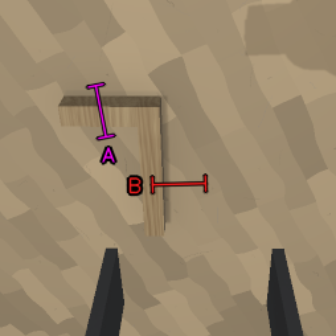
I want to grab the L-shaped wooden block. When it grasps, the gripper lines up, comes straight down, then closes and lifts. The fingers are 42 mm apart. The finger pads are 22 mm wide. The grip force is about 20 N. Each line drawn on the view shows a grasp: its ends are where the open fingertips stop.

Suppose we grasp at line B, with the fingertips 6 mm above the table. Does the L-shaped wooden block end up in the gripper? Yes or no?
No
